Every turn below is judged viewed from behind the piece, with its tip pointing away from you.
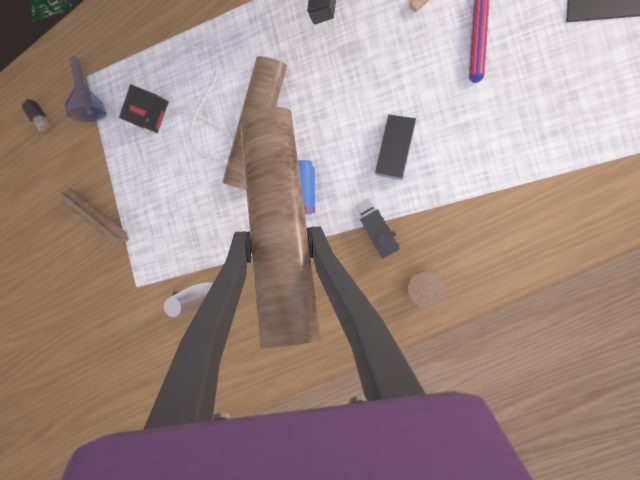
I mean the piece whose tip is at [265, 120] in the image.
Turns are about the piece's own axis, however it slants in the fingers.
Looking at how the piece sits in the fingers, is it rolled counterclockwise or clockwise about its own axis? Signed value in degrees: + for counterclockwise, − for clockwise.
+30
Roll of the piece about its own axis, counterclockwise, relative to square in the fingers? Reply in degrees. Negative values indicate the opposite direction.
+30
